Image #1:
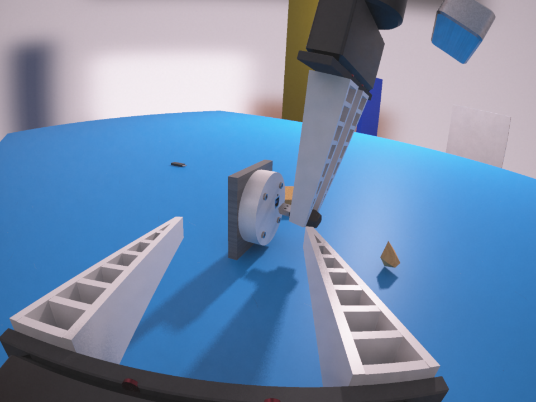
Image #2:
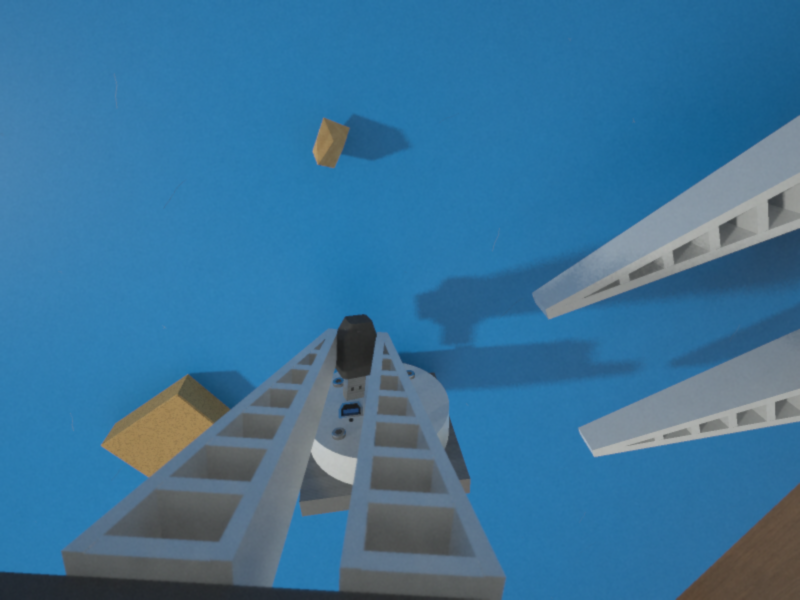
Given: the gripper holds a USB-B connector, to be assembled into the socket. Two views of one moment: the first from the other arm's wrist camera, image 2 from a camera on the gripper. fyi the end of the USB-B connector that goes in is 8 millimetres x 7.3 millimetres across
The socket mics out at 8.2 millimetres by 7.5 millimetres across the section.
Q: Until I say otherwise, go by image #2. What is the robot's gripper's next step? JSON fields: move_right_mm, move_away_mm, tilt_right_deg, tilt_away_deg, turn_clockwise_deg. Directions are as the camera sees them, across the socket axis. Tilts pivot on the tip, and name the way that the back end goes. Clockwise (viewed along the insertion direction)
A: {"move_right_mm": -1.3, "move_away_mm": -4.4, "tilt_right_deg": -9, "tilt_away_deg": -3, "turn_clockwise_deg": 20}
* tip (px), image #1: x=280, y=208
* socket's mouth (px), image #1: x=277, y=202
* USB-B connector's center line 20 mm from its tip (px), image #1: x=301, y=215
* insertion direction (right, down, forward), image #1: [-0.92, -0.18, 0.34]
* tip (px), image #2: x=352, y=394
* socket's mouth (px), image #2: x=350, y=409
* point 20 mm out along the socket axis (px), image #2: x=346, y=371
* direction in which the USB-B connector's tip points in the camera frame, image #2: [-0.11, 0.92, 0.38]
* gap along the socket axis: 4.2 mm
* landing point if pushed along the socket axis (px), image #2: x=353, y=402
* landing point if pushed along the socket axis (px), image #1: x=276, y=207
